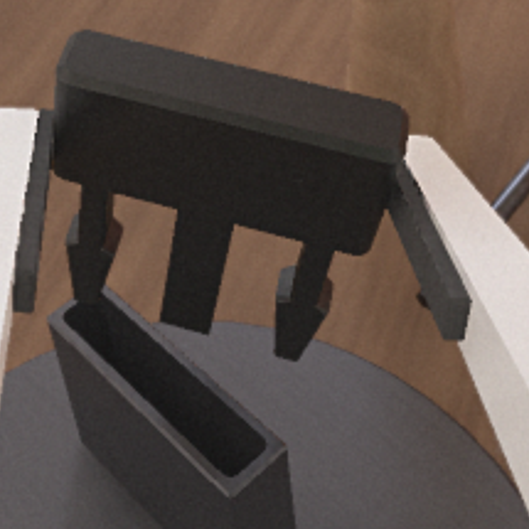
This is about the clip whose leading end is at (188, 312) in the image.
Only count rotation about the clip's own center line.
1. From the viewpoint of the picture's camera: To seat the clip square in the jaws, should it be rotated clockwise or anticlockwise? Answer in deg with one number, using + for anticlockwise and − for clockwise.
13.3
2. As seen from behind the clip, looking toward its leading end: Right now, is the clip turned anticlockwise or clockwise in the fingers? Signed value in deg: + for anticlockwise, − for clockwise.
-13.3
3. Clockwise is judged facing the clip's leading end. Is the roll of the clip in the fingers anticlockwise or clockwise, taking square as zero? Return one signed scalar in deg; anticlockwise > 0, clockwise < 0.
13.3
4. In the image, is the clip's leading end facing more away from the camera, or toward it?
Away
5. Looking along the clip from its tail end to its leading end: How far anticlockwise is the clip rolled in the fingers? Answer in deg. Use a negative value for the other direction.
-13.3
